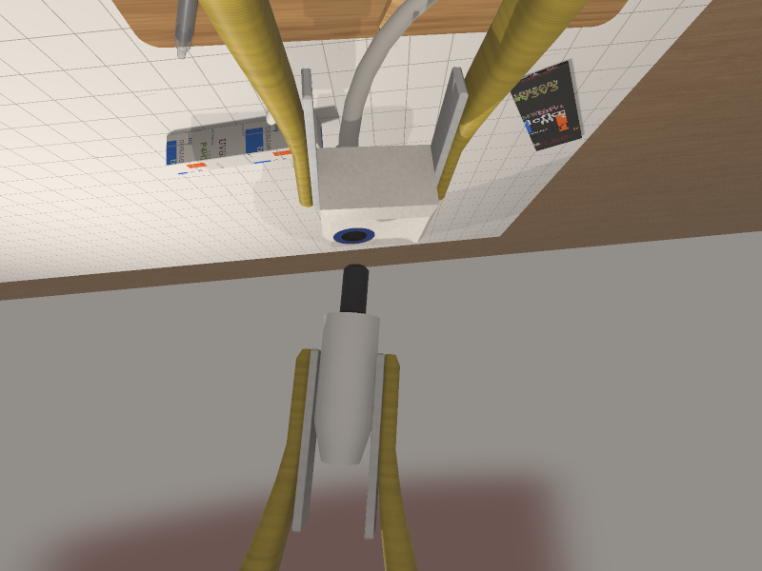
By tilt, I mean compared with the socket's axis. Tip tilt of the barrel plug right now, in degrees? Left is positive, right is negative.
-9°
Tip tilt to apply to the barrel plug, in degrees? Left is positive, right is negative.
+9°
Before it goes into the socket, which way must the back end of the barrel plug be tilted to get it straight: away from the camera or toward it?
The back end must be tilted 2° toward the camera.
